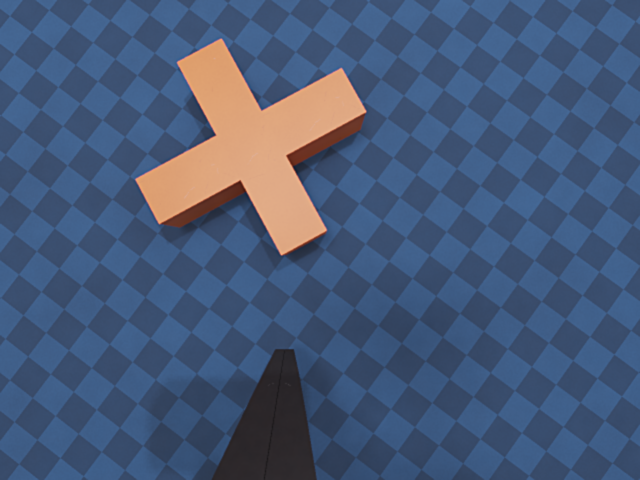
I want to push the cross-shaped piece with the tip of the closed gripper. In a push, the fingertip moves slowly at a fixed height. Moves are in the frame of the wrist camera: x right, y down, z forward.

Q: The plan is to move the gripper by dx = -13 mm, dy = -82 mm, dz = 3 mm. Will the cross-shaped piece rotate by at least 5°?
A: Yes.

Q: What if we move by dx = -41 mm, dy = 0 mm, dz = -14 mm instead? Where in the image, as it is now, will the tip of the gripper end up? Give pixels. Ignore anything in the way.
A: (176, 376)
